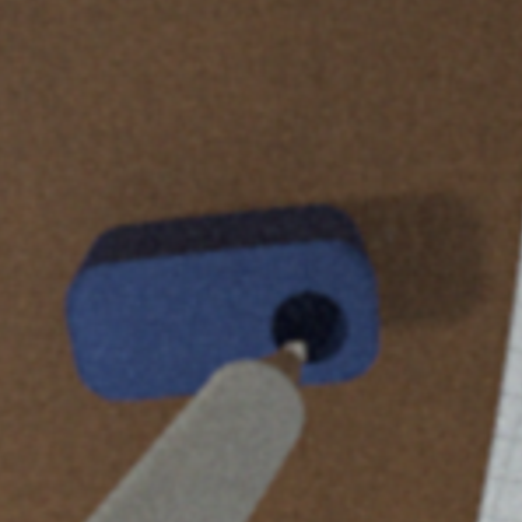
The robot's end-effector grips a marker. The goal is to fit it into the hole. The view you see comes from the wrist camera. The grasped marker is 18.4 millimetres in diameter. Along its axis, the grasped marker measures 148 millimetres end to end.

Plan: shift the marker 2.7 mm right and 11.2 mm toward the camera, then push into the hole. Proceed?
No. That move goes the wrong way. Tilt the marker's back end 16 degrees right, pivoting on its leading end. Move the marker 2.7 mm right and 11.2 mm away from the camera. Then slide it straight in.
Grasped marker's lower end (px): (298, 346)
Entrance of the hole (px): (309, 328)
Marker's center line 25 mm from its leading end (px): (264, 393)
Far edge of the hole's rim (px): (313, 364)
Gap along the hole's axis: 40.7 mm
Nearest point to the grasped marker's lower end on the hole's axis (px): (317, 395)
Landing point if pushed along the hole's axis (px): (292, 285)
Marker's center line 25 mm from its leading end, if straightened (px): (303, 395)
